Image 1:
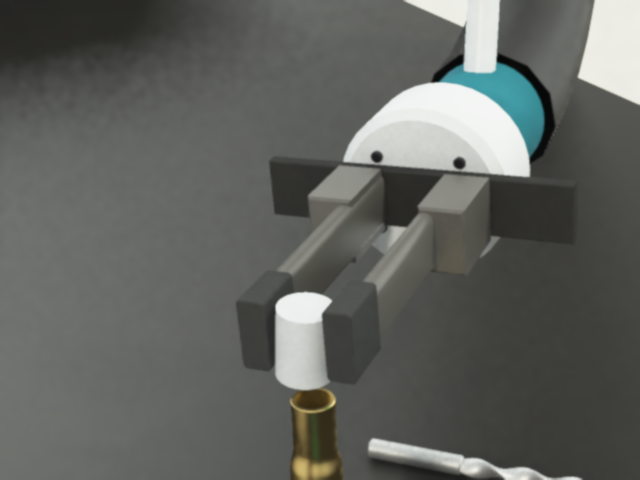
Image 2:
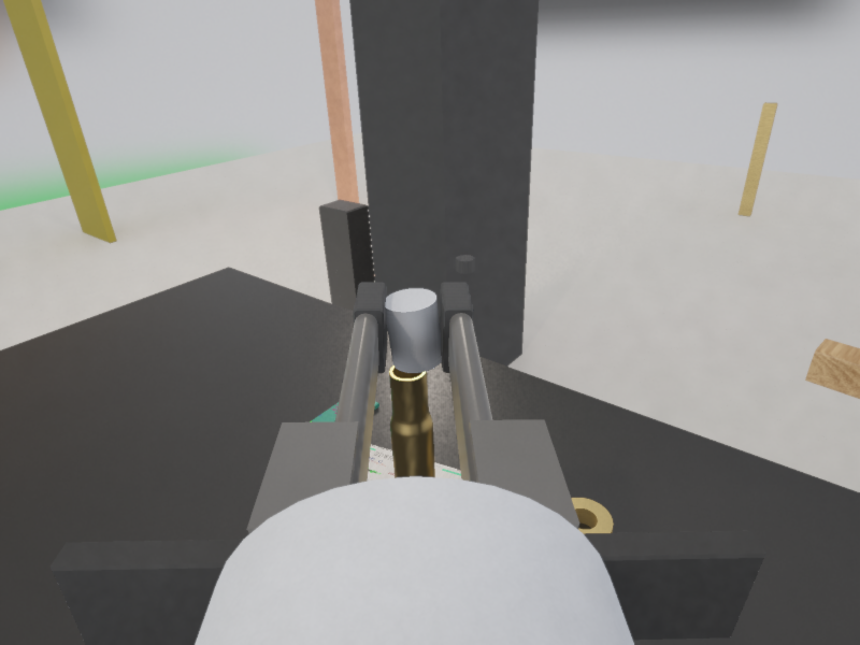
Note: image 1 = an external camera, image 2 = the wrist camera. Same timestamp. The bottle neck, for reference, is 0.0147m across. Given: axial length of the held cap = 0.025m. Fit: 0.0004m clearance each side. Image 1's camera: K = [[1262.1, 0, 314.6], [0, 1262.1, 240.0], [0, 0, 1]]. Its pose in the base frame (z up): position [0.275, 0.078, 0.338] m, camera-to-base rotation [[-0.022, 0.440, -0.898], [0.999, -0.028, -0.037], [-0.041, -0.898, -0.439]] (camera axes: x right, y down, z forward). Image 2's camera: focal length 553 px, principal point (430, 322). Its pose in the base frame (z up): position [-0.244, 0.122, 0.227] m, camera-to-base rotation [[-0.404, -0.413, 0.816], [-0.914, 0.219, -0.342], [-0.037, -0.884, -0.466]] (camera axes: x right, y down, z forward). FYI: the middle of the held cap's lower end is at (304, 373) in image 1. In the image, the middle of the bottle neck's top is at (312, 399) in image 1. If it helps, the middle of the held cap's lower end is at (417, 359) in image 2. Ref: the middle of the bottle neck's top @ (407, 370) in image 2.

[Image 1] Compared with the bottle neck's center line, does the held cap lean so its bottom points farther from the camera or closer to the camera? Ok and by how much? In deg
Farther, 2°

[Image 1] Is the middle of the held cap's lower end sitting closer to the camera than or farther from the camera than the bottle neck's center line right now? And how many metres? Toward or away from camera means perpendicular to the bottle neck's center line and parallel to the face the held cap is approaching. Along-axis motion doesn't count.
Farther, 0.005 m

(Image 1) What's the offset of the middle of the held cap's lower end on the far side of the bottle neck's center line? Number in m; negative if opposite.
0.005

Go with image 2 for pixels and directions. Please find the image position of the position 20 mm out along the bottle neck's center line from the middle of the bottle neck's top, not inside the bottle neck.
(404, 325)

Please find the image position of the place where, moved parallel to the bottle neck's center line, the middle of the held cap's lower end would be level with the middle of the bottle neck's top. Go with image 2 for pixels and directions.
(418, 374)

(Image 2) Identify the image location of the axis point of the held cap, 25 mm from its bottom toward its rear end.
(410, 300)

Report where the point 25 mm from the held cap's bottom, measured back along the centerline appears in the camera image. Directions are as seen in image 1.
(305, 308)

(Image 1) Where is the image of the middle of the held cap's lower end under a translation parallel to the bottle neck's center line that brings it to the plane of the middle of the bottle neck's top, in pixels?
(305, 391)

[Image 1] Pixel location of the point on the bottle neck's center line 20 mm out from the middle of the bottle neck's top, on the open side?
(310, 346)

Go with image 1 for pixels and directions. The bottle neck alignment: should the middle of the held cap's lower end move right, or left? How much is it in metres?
Right, 0.002 m

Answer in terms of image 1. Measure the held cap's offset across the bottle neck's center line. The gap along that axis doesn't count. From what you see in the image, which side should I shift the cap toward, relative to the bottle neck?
The right

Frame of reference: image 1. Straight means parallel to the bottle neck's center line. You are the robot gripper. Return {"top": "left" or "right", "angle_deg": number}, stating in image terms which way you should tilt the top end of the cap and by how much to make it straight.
{"top": "left", "angle_deg": 3}

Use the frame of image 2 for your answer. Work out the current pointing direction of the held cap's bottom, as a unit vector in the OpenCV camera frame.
[0.10, 0.88, 0.47]

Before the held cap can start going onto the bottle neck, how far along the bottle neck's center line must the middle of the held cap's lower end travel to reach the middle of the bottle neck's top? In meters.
0.007 m

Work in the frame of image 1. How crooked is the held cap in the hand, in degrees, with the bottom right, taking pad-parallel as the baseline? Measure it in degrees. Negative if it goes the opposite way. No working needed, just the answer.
-6

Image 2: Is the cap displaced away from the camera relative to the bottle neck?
No

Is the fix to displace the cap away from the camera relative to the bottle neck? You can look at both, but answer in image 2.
Yes
